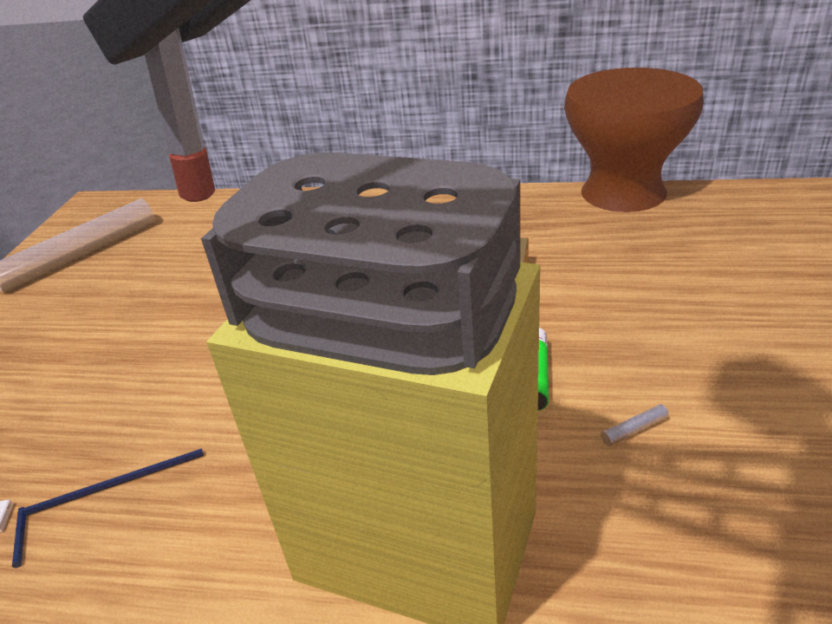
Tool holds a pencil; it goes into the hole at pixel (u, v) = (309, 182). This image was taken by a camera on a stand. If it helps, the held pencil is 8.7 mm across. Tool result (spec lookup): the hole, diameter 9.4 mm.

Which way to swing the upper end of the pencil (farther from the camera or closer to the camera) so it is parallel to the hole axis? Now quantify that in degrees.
0 degrees
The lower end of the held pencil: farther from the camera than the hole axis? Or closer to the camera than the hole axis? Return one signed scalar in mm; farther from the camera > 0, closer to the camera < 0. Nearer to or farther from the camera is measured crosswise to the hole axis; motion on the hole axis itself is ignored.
-25.8
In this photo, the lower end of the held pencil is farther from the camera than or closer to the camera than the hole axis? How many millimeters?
closer, 25.8 mm
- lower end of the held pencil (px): (198, 195)
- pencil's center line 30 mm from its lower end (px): (168, 71)
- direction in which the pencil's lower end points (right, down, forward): [0.03, 0.81, 0.58]
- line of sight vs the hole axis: 65 degrees
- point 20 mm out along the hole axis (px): (296, 116)
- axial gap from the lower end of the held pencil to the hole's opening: 15.0 mm
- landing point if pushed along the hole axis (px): (214, 247)
